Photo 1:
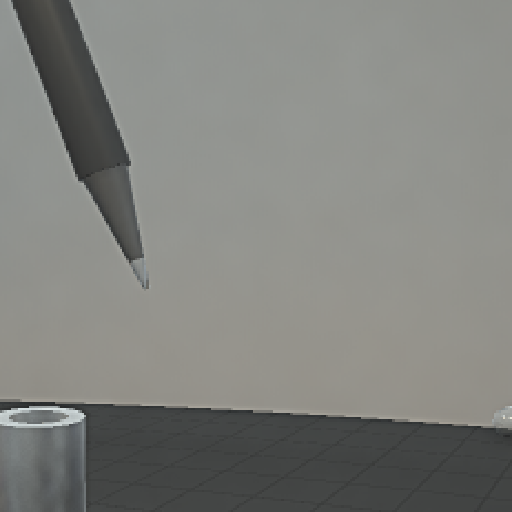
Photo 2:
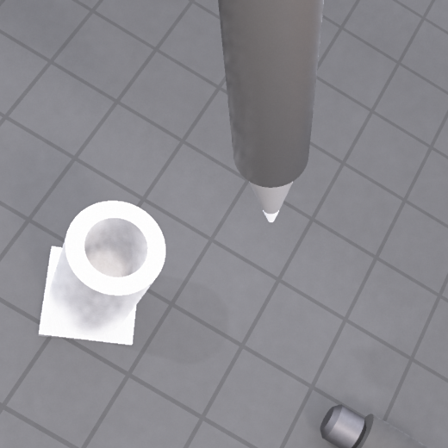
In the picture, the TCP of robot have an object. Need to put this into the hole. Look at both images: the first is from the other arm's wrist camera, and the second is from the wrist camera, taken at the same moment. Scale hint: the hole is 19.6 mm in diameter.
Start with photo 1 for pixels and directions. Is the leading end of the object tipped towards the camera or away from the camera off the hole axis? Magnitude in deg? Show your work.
If it were straight, the object would be seen about 86° from end-on
It's seen about 89° from end-on
Its back end leans 89 - 86 = 3° away from the camera, so its leading end points towards the camera
Answer: Towards, 3°
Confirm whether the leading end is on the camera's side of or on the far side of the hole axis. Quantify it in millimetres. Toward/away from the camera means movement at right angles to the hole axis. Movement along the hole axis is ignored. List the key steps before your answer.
Photo 1: leading end at (146, 289), hole at (38, 416)
Photo 2: leading end at (271, 219), hole at (116, 247)
Let g be the gap along the axis, d the offset away from photo 1's camera, and s the offset to the right in photo 1
s ≈ 34.6 mm
In photo 1 it looks 39.3 mm out along the axis: 0.98 g + 0.22 d - 0.01 s = 39.3
In photo 2 it looks 25.5 mm out along the axis: 0.36 g + 0.8 d + 0.48 s = 25.5
Solving: g = 42.2 mm, d = -7.9 mm
Answer: Camera's side, 7.9 mm
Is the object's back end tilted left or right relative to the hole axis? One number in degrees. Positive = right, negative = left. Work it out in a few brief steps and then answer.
Leading end at (146, 289)
50 mm back along its center line: (93, 140)
If it were straight, that would be at (148, 130)
The difference has a component of 54.7 px left
At about 3.28 px/mm, that's 54.7 / 3.28 = 16.7 mm
Its back end leans asin(16.7 / 50) = 20° that way, so its leading end points right
Answer: -20
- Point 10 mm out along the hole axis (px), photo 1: (37, 386)
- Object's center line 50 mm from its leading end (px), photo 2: (271, 129)
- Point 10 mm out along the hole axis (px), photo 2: (122, 236)
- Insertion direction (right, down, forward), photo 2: [-0.34, 0.32, 0.88]
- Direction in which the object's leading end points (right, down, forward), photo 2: [0.00, 0.35, 0.94]
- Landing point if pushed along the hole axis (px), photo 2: (226, 265)
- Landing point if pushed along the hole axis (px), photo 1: (145, 421)
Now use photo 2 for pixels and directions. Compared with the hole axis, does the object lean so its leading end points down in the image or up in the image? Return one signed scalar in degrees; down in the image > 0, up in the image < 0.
1
